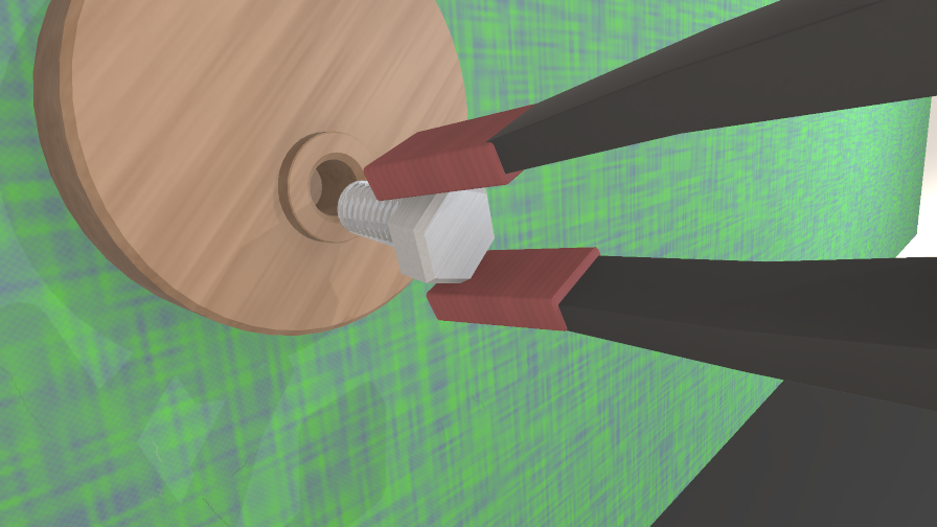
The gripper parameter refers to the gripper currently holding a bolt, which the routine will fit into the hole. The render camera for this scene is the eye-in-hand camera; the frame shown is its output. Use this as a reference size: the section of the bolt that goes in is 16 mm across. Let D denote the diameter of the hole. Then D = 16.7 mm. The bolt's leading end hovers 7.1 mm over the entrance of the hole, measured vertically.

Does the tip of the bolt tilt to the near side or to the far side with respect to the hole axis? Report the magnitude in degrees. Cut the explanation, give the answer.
0°

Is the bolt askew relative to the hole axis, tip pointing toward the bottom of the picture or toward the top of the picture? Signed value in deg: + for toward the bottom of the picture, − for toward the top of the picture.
-7

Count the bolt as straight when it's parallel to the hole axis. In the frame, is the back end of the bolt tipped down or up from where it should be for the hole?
down

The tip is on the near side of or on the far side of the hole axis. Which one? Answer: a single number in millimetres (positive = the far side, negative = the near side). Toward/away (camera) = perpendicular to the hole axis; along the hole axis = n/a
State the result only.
2.4
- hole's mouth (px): (338,188)
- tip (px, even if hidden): (358,206)
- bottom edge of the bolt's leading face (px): (356,231)
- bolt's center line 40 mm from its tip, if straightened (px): (457,214)
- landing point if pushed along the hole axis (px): (344,205)
